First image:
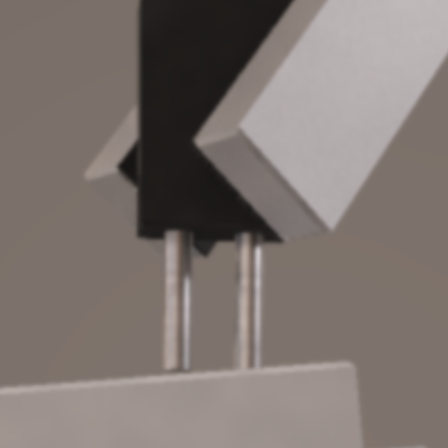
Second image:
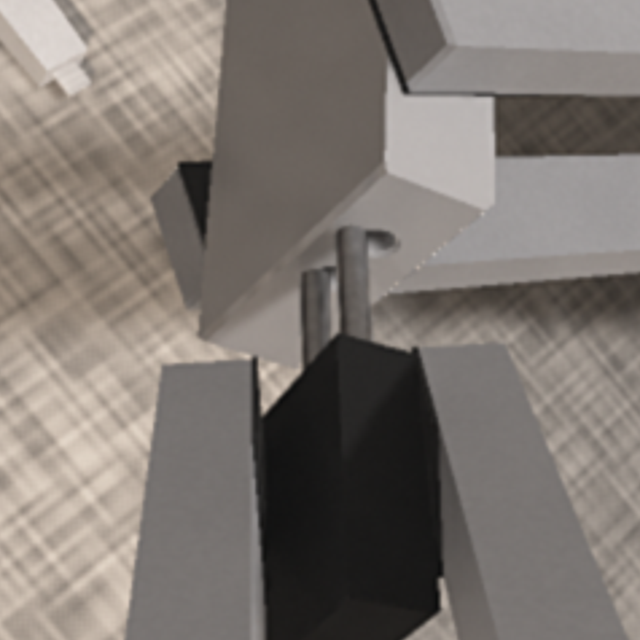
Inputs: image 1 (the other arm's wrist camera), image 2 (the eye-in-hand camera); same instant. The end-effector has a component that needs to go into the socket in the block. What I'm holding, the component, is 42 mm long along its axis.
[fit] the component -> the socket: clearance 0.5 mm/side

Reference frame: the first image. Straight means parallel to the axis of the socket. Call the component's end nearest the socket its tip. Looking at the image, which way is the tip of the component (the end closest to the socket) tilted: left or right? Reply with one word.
left
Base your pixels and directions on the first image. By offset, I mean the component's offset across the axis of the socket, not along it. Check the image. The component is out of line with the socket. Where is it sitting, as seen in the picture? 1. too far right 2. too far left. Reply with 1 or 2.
1
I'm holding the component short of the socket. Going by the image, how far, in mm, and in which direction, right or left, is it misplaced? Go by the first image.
0.8 mm, right
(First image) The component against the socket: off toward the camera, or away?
away
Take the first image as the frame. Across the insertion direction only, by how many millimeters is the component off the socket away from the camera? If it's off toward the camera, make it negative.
+3.3 mm
